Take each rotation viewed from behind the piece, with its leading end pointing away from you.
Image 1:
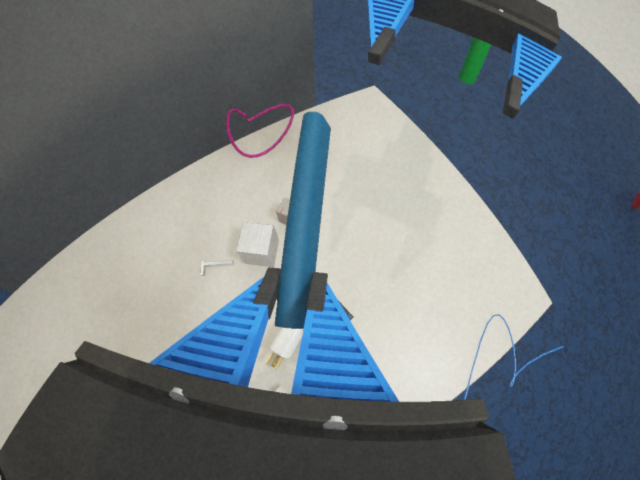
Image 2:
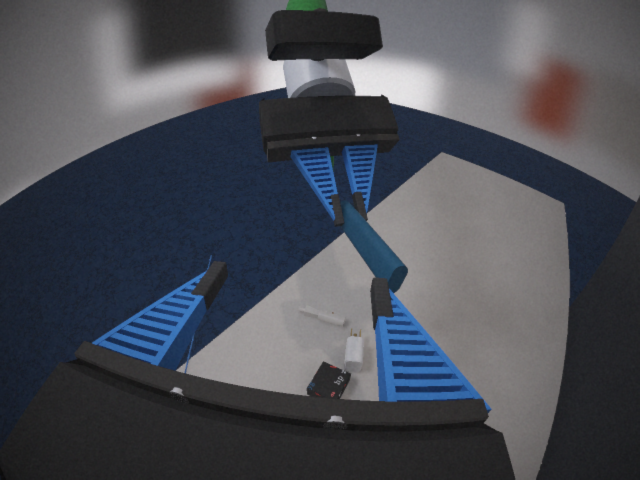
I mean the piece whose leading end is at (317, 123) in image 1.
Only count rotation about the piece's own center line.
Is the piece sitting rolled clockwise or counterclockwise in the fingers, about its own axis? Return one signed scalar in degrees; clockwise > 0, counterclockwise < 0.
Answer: -21
